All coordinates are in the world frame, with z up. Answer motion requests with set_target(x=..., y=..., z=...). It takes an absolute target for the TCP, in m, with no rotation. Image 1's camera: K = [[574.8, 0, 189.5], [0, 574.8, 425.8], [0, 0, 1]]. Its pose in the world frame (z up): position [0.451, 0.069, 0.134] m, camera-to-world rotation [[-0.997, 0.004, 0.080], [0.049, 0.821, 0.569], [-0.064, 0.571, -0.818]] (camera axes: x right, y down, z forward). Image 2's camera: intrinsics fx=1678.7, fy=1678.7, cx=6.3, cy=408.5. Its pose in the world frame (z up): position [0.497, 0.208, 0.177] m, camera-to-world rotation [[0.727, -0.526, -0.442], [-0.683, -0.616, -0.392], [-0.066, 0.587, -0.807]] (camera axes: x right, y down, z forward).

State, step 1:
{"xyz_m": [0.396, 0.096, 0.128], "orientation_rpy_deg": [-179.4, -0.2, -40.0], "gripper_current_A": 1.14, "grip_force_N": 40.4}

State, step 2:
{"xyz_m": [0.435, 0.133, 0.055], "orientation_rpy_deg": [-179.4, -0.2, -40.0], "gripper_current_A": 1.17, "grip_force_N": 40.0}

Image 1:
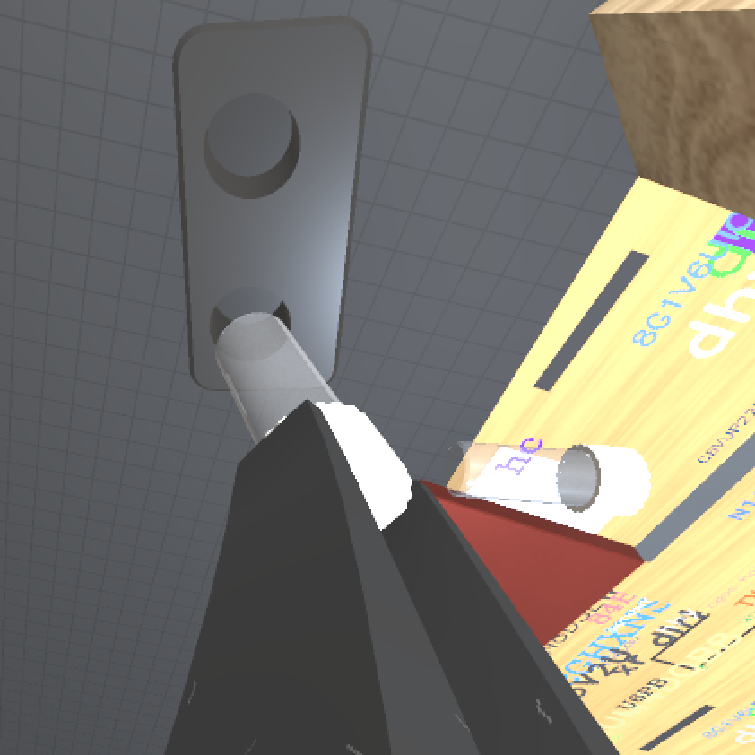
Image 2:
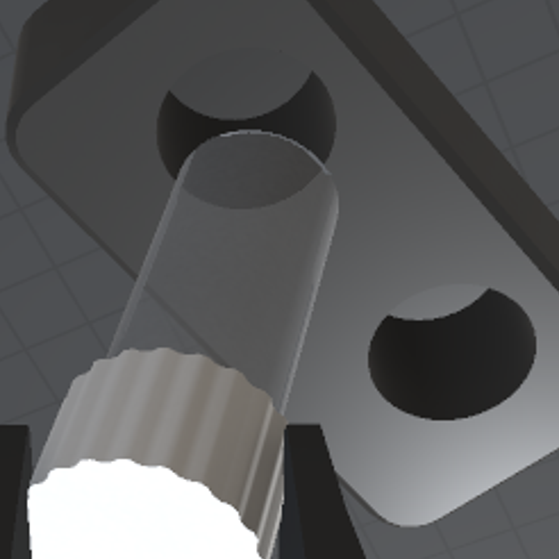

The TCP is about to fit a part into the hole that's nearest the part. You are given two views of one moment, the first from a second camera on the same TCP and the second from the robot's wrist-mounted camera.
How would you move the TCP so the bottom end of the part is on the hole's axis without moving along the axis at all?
set_target(x=0.435, y=0.134, z=0.055)
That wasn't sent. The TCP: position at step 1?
[0.396, 0.096, 0.128]
